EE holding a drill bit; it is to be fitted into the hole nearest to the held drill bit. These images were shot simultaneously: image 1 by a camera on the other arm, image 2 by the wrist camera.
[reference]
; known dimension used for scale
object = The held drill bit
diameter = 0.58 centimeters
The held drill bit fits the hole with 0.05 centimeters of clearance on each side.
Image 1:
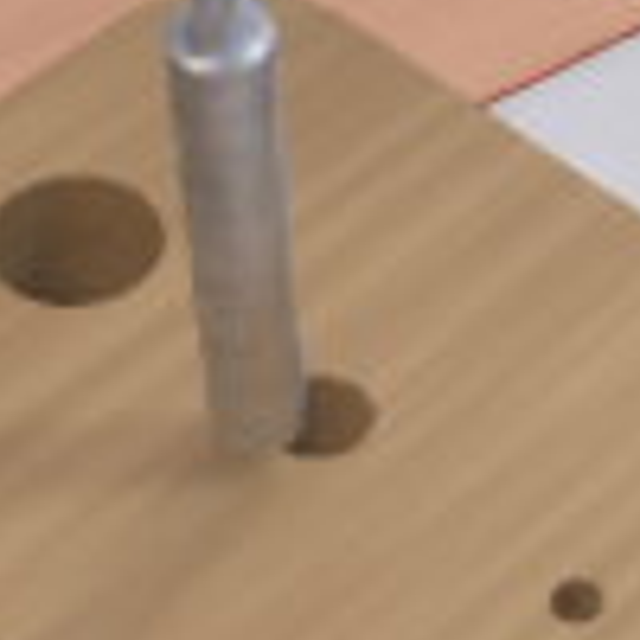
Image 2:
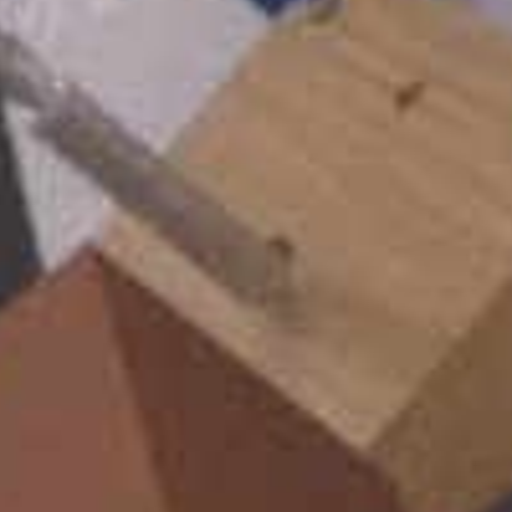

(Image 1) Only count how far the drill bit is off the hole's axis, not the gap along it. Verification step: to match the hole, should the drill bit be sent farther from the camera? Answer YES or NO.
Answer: YES
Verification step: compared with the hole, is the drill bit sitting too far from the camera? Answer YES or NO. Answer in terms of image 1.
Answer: NO
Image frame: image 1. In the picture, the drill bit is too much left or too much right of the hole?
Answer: Too much left
